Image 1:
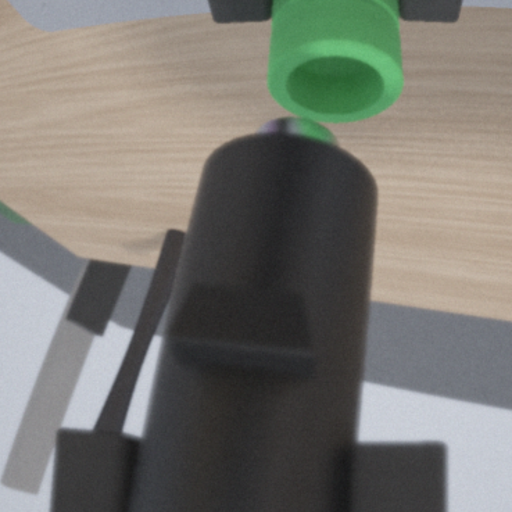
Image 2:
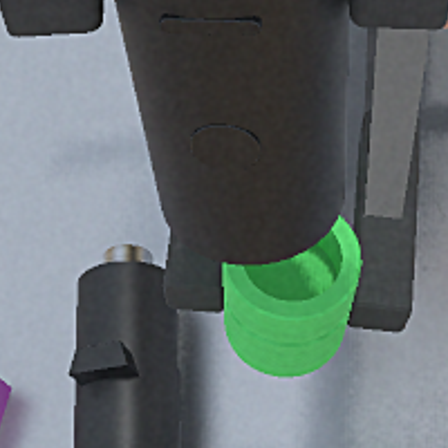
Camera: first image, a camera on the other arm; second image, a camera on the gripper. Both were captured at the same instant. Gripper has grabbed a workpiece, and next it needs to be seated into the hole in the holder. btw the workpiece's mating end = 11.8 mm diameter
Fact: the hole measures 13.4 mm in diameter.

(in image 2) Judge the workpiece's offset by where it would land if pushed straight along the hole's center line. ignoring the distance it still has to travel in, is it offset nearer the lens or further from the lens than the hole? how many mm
nearer the lens, 1 mm

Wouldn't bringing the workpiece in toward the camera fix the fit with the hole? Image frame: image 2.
No

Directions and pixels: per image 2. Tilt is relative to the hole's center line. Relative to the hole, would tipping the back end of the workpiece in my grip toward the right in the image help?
Yes

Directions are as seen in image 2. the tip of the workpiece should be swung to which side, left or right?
left

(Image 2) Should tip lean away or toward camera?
away

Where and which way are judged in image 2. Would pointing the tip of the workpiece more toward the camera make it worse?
Yes
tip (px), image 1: (296, 145)
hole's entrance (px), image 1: (335, 87)
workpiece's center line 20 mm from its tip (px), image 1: (274, 281)
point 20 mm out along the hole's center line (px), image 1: (334, 218)
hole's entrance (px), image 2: (292, 255)
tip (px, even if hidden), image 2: (255, 225)
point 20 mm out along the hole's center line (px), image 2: (300, 178)
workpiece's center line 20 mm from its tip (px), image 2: (245, 117)
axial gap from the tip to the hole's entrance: 9 mm
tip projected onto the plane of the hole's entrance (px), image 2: (254, 257)
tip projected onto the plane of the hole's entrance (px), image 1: (299, 90)

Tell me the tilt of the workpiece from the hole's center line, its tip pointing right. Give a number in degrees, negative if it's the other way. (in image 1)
5.3
